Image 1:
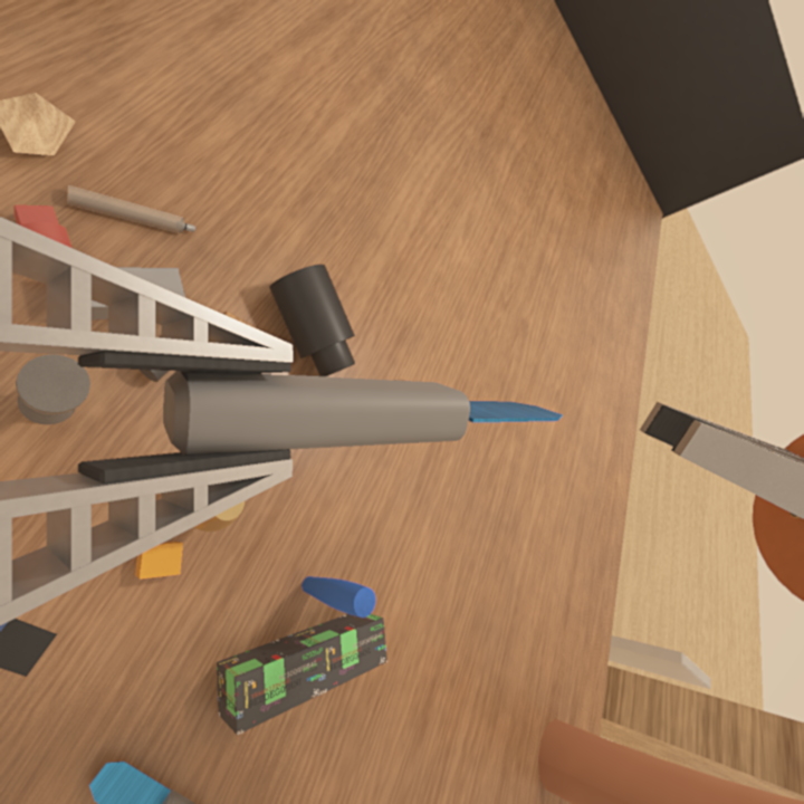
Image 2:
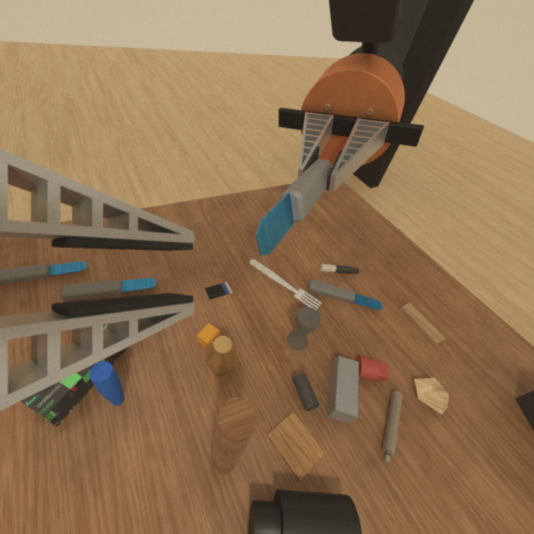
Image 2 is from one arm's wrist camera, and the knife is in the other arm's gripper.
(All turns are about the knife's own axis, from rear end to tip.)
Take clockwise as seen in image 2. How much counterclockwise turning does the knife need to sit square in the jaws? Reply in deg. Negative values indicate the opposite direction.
-14

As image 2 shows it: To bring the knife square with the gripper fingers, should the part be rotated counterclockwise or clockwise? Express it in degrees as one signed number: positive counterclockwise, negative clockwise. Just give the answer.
-14

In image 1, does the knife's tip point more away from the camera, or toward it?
away
